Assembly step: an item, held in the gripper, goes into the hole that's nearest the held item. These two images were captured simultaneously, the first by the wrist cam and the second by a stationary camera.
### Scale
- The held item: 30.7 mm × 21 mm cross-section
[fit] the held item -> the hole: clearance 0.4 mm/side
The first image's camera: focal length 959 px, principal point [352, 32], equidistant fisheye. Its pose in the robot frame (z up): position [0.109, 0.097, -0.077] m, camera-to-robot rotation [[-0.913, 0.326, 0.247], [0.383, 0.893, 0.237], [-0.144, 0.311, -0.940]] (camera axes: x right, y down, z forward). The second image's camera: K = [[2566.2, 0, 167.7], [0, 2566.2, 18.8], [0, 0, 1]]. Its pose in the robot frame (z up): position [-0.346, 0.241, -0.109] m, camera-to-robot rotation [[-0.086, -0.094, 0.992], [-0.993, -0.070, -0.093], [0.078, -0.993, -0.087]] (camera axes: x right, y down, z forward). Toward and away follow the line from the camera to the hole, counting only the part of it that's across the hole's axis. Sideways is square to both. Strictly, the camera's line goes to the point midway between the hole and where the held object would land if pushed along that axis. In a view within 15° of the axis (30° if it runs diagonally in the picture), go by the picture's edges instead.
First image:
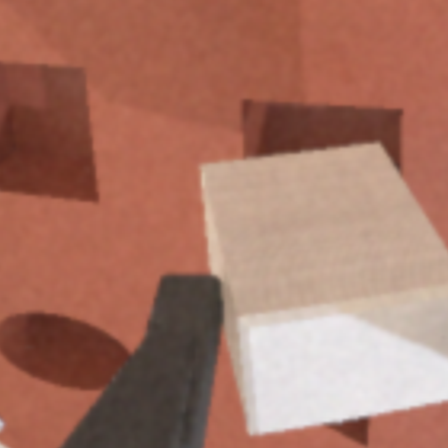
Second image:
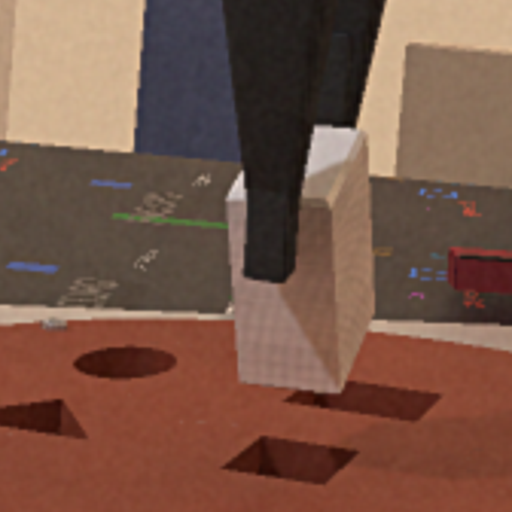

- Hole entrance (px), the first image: [321, 155]
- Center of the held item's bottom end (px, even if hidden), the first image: [292, 204]
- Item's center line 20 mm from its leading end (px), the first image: [317, 266]
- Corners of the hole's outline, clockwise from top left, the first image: [240, 99], [402, 109], [399, 209], [245, 198]
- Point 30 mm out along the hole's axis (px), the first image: [290, 231]
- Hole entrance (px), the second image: [291, 459]
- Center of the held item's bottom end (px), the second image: [308, 351]
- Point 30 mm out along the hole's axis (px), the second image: [304, 316]
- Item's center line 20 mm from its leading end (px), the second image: [303, 268]
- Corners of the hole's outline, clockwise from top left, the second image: [219, 468], [262, 435], [361, 451], [323, 485]
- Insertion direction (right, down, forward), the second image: [-0.08, 0.99, 0.09]
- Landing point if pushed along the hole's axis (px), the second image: [299, 459]
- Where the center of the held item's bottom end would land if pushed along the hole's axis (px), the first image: [315, 149]

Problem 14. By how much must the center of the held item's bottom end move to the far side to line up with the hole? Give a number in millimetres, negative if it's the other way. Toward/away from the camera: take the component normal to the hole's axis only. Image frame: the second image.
-0.7

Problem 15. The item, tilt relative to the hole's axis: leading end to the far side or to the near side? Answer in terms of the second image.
Far side

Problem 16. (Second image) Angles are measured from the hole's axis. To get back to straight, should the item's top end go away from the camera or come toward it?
Away

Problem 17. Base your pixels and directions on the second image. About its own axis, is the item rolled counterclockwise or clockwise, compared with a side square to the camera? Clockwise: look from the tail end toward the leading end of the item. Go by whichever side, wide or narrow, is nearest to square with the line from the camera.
Clockwise

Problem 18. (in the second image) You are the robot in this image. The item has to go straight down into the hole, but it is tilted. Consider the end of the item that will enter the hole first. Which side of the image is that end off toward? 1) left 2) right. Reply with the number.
2

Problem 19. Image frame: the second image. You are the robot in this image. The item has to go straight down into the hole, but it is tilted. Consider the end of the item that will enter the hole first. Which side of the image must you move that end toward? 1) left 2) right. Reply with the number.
1
